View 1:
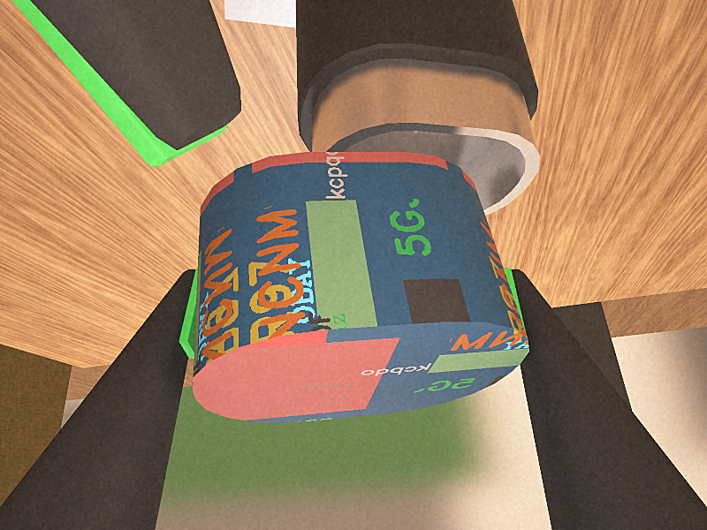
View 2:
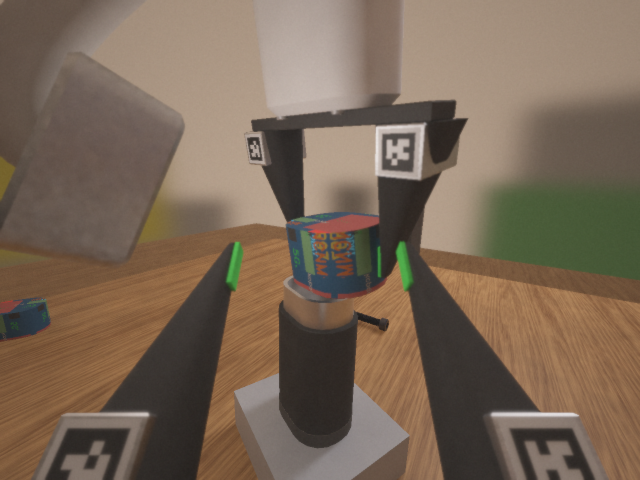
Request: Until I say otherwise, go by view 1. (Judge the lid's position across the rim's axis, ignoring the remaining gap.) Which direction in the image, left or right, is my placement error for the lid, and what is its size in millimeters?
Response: Left, 18 mm
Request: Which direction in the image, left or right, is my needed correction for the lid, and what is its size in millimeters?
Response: Right, 18 mm
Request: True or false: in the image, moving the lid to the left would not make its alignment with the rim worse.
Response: False
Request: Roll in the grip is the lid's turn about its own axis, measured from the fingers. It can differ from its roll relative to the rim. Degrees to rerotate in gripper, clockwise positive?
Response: -7°
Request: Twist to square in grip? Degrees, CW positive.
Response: -7°
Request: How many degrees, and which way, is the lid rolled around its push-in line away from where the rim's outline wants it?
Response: 3° counterclockwise.
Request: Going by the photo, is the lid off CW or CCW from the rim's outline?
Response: It's off 3° CCW.
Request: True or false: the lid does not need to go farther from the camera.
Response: False
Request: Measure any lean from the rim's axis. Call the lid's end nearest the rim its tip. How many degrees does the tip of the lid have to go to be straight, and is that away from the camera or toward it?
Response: 7°, toward the camera
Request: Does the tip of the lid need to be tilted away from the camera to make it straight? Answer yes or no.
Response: no
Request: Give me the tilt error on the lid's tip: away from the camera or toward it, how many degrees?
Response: Away from the camera, 7°
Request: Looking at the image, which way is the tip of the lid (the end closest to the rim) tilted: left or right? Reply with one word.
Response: left
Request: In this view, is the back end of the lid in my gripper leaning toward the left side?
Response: No
